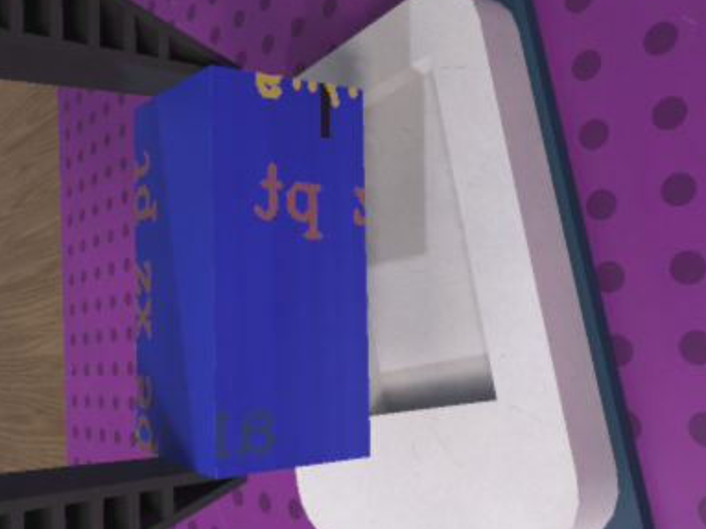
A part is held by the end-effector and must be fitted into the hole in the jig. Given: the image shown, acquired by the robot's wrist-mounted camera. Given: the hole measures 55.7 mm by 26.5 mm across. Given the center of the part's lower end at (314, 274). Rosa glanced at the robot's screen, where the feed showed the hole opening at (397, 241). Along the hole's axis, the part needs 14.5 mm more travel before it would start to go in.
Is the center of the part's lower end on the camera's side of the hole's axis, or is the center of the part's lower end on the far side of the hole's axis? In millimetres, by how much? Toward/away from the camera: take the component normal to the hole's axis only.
far side, 3.8 mm
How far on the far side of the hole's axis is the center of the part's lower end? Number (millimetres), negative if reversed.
3.8
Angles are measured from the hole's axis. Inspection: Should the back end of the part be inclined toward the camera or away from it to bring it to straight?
The back end should be inclined 4° toward the camera.
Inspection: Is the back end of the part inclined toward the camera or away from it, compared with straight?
The back end is inclined 4° away from the camera.
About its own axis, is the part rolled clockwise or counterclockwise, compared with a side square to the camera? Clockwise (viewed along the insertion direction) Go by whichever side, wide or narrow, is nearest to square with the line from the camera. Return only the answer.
counterclockwise
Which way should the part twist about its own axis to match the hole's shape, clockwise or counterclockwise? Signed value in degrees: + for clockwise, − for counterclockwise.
-12
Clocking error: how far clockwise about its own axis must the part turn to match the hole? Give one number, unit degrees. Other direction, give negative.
-12
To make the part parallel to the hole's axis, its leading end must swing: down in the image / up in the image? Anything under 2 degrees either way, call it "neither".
neither
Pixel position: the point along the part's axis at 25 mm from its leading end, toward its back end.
(177, 273)
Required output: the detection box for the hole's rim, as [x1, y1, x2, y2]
[321, 53, 497, 416]
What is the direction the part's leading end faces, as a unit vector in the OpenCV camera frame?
[0.87, 0.01, 0.48]
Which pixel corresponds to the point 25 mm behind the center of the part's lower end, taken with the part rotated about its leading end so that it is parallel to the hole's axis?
(183, 270)
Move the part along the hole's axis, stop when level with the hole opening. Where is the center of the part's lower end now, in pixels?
(378, 276)
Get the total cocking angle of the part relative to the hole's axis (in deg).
4 degrees
